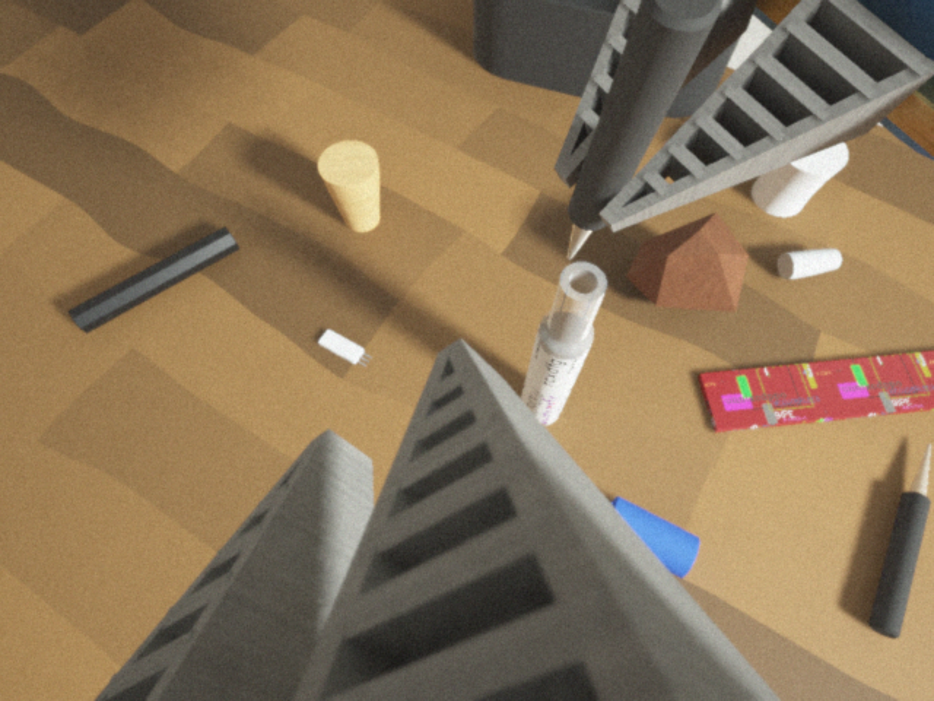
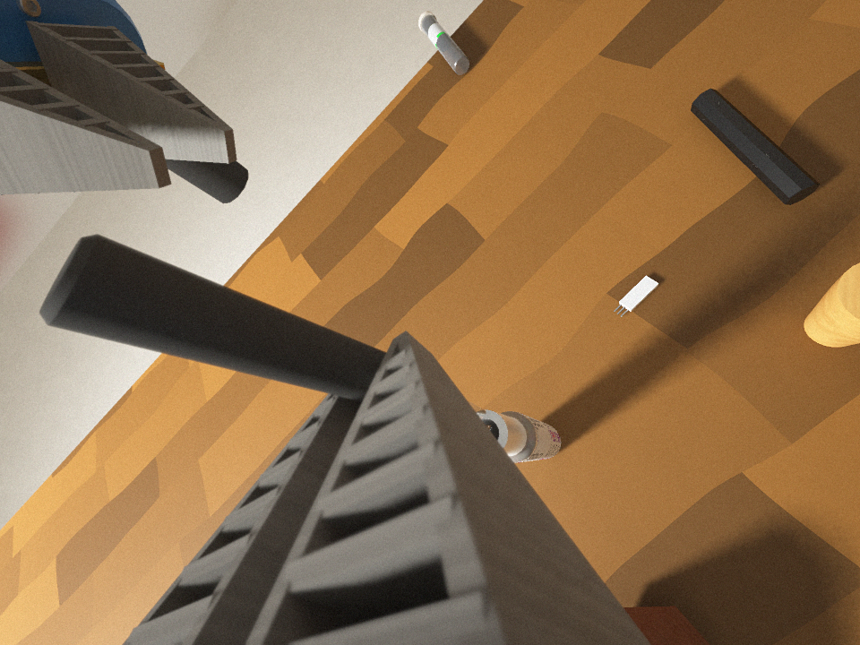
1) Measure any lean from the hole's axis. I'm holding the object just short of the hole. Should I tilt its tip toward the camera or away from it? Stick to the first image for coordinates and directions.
Toward the camera.
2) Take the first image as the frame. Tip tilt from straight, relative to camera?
11° away from the camera.
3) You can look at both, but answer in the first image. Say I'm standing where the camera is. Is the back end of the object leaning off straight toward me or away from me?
Toward
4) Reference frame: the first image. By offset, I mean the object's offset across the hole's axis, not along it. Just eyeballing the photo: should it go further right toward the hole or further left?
It should go further right.
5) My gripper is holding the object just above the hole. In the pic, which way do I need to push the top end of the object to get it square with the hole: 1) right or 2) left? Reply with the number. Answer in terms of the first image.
2
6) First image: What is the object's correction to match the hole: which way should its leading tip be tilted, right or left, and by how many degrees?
Right, 4 degrees
